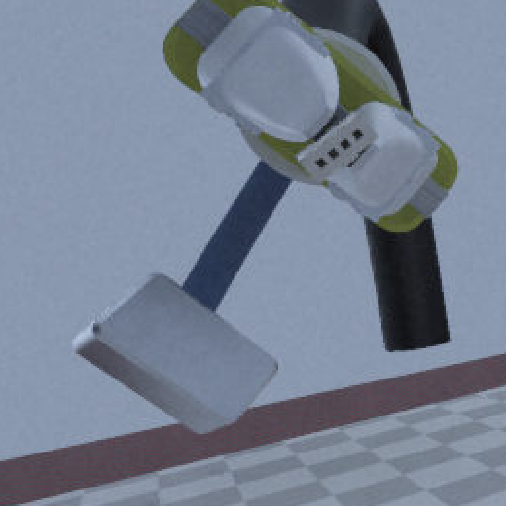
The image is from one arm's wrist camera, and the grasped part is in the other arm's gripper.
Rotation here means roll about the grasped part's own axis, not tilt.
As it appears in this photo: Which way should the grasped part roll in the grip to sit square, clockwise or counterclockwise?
Counterclockwise
